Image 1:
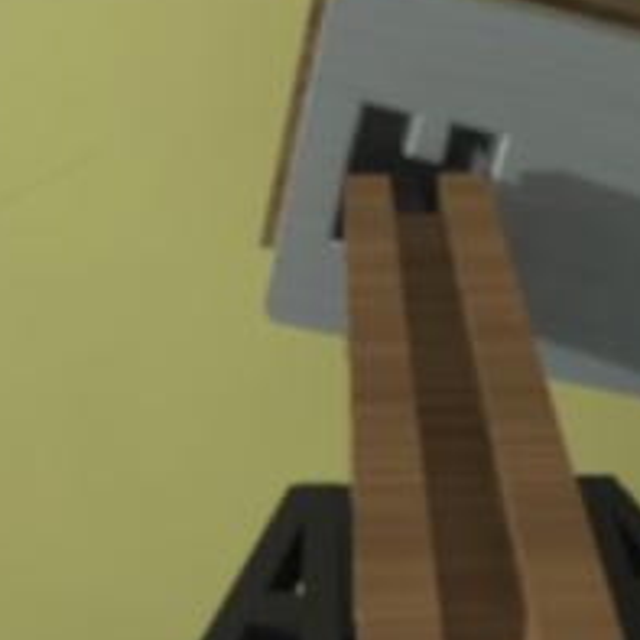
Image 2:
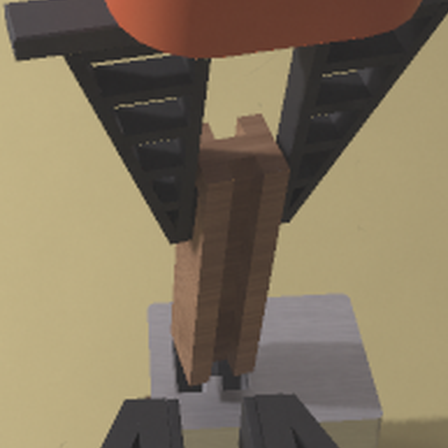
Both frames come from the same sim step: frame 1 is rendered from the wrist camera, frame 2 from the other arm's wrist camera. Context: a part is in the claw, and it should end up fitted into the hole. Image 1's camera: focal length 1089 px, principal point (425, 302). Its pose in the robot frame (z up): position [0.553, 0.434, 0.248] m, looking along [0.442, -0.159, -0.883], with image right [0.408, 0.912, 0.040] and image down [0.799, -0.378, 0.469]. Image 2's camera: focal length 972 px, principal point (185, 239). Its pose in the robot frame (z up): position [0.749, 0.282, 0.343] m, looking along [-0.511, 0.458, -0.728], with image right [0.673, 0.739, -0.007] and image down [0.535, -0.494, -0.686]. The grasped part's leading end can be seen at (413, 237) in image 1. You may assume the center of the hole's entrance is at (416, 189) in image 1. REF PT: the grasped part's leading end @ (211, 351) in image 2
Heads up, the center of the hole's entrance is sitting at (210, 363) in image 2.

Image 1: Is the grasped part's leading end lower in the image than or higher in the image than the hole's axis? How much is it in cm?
lower, 0.5 cm

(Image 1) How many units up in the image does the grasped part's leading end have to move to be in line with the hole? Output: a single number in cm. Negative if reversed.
0.5

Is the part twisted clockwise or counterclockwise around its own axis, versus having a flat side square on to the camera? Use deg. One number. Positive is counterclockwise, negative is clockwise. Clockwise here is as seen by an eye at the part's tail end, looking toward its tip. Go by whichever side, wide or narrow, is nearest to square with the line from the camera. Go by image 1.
-9

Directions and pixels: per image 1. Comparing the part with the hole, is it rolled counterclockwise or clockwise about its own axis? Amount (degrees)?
counterclockwise, 13 degrees

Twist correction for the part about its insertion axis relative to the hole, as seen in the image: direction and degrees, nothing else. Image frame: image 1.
clockwise 13°

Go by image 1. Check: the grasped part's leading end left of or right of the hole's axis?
left

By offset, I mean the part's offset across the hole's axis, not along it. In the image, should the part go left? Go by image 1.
No

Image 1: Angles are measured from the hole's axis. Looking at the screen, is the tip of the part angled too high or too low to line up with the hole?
Too high

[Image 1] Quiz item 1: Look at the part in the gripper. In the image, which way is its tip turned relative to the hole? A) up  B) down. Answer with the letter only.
A

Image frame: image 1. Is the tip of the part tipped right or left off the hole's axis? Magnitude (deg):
0 degrees

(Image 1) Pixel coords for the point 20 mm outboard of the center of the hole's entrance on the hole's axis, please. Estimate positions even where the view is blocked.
(426, 223)

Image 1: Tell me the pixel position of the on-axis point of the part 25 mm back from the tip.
(425, 325)

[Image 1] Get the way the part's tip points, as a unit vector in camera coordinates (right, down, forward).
[-0.08, -0.52, 0.85]

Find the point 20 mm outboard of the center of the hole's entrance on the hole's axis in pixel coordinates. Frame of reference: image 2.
(210, 318)

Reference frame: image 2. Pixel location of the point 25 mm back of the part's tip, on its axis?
(217, 303)

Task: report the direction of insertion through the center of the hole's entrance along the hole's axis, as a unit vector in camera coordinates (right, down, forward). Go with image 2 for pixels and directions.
[0.02, 0.79, 0.62]

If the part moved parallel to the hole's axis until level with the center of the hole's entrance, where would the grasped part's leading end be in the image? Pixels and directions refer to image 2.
(211, 374)

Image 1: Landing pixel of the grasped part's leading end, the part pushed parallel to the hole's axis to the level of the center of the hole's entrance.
(408, 219)

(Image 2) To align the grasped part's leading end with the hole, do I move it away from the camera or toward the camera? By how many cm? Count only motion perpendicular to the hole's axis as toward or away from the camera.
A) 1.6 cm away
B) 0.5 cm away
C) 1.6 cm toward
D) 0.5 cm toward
B

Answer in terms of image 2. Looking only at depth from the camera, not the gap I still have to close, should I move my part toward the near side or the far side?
Toward the far side.
